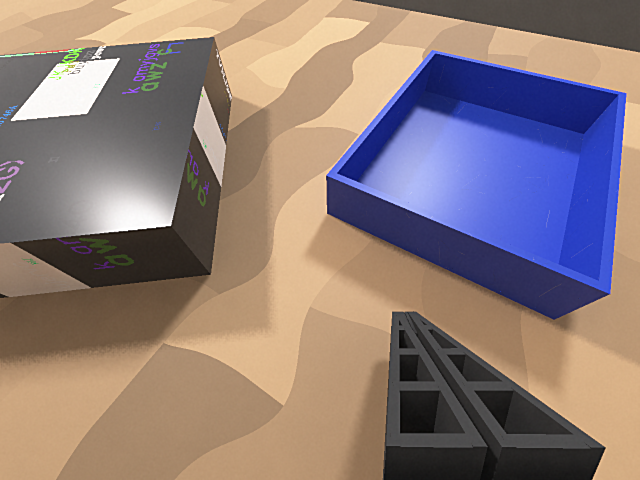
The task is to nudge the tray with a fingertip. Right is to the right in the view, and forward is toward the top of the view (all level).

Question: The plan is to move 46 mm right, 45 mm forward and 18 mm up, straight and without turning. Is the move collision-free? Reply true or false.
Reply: false
